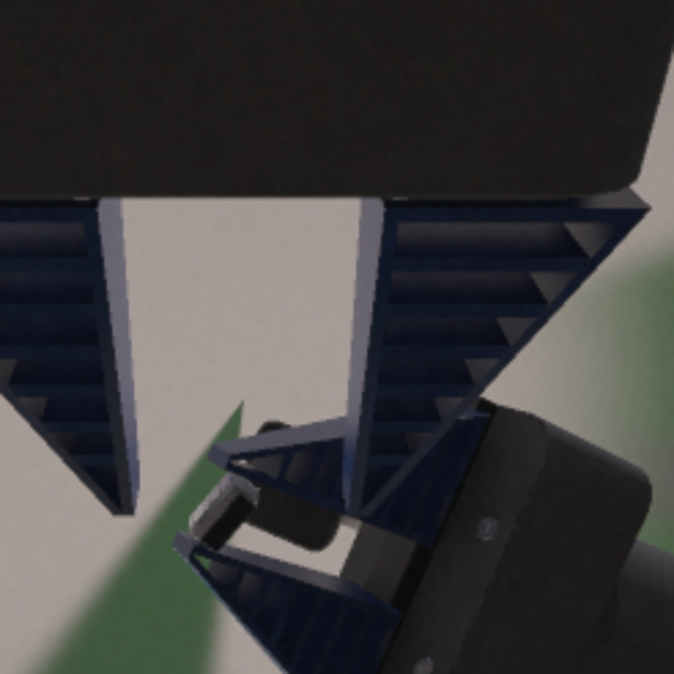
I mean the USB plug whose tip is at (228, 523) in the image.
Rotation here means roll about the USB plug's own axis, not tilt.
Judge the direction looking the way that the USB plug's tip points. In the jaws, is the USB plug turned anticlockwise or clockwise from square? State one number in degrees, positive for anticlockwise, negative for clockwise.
18

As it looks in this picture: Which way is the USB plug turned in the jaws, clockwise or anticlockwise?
Clockwise

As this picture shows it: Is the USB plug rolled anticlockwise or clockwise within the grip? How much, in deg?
Clockwise, 18 degrees

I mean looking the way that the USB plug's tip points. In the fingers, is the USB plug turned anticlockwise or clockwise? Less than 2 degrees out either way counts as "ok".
Anticlockwise
